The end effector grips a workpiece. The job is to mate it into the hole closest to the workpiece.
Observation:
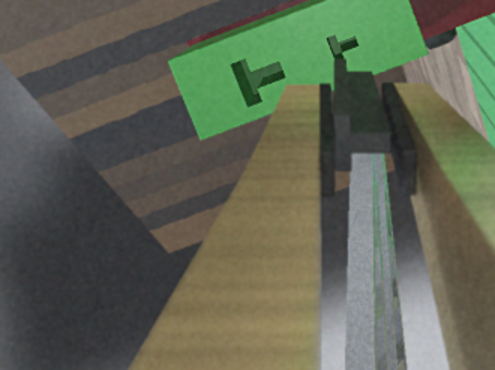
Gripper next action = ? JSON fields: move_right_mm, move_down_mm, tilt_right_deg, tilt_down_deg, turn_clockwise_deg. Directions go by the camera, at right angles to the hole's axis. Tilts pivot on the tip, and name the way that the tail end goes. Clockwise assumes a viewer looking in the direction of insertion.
{"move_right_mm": 0.1, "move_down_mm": 0.1, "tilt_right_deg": 1, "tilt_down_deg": 0, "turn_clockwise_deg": -20}
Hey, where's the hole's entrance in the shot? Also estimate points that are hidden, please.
(344, 46)
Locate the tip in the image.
(353, 77)
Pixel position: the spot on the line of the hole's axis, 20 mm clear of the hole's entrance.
(346, 54)
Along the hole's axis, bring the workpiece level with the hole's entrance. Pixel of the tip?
(343, 45)
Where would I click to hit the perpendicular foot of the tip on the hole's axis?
(353, 77)
